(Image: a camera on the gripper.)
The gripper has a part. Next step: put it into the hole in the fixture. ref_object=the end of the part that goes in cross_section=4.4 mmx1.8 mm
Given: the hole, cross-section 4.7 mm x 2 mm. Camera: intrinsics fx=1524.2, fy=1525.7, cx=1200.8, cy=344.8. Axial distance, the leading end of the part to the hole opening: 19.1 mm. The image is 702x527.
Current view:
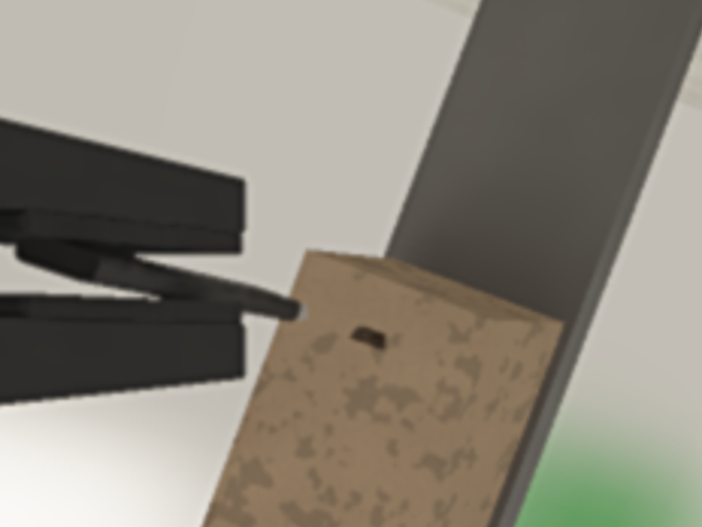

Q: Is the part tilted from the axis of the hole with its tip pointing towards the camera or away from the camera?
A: away

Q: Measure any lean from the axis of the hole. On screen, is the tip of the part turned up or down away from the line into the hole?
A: down

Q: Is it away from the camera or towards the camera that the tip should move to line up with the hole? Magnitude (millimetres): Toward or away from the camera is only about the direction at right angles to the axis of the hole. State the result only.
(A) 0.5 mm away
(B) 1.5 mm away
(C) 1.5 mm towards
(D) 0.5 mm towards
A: B

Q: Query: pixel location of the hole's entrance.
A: x=369, y=336

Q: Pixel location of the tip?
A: x=289, y=307

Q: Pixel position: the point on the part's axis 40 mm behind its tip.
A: x=116, y=270

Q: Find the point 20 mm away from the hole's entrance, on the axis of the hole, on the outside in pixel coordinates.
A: x=270, y=335

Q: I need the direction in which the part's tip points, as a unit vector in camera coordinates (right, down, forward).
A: [-0.22, 0.05, 0.97]

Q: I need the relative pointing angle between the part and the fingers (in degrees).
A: 13 degrees

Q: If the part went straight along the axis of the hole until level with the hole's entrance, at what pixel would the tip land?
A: x=382, y=311
